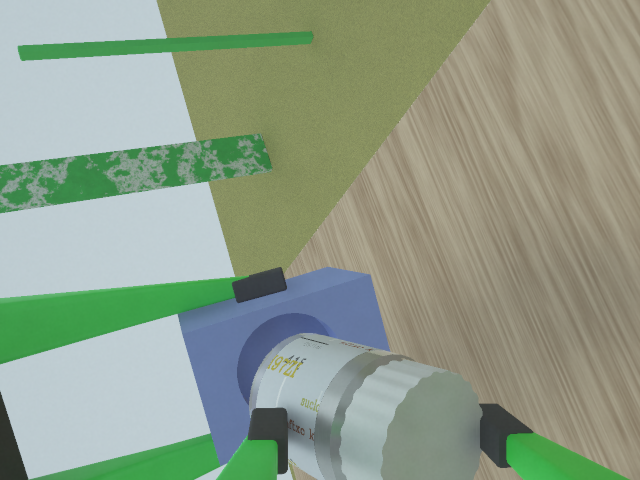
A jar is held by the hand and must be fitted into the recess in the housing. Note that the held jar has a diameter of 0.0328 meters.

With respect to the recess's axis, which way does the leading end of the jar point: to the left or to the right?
Left

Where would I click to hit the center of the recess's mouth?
(292, 368)

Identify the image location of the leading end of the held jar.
(298, 392)

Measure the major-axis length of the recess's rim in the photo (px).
113

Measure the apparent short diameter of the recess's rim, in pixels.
104

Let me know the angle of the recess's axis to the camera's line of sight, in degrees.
19

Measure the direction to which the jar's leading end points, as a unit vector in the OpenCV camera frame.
[-0.61, -0.01, 0.79]

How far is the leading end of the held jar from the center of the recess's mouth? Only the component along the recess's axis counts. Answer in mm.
24.8 mm

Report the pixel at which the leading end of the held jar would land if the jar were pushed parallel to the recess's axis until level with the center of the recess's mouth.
(278, 370)

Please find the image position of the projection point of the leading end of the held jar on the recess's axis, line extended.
(313, 389)

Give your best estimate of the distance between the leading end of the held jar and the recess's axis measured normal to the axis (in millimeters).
4.4
